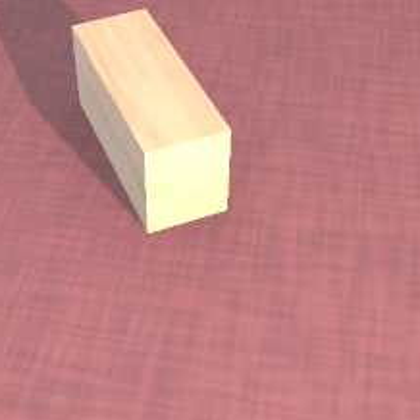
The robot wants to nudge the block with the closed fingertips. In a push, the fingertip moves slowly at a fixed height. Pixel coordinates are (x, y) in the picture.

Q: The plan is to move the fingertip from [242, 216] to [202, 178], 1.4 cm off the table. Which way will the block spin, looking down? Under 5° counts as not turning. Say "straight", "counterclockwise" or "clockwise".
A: straight
